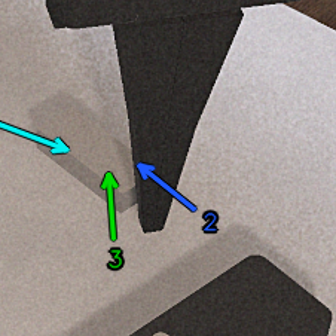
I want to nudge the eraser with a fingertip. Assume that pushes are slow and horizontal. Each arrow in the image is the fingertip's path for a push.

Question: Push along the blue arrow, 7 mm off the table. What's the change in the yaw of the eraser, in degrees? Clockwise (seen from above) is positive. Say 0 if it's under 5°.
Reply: -9
